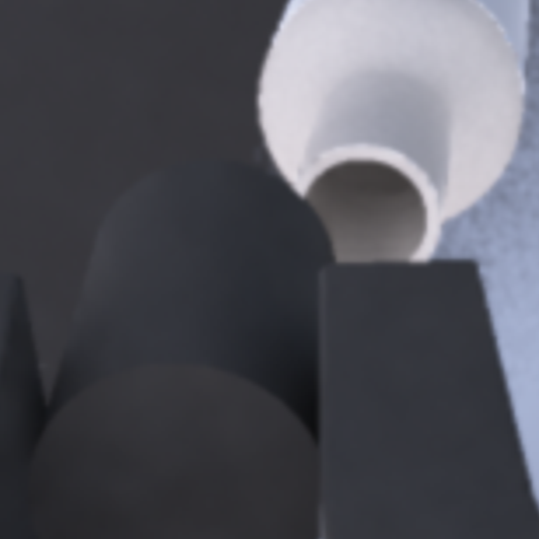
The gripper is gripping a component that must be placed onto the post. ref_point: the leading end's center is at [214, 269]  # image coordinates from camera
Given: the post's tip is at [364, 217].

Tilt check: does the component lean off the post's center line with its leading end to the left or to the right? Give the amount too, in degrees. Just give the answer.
5 degrees left
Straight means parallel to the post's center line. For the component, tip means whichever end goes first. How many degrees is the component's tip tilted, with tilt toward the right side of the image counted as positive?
-5°
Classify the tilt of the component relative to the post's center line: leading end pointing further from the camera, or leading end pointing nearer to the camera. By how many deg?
0 degrees
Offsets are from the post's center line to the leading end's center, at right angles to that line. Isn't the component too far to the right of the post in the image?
No
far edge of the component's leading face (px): [184, 372]
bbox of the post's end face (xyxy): [287, 145, 441, 288]
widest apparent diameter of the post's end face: 155 px
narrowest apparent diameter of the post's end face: 142 px
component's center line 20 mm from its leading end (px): [192, 406]
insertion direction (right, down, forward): [0.10, -0.32, 0.94]
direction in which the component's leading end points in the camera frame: [0.01, -0.35, 0.94]
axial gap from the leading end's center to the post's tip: 18.6 mm
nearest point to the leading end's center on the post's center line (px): [341, 315]
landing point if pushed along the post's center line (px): [250, 176]
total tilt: 5 degrees
